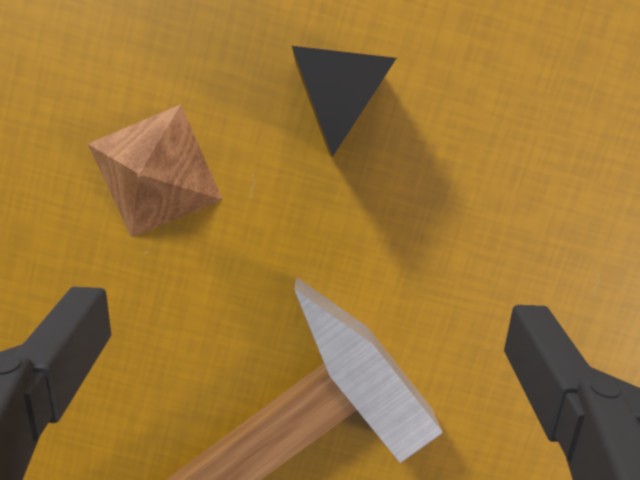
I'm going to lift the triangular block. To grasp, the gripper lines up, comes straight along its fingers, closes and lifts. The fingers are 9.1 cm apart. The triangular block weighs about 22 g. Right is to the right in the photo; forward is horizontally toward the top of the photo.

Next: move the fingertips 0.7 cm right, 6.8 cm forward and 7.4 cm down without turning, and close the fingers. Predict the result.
It's held firmly, and lifts cleanly.

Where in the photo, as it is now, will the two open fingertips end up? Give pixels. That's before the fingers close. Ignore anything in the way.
[198, 57] and [465, 69]

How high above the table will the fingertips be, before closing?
3.4 cm
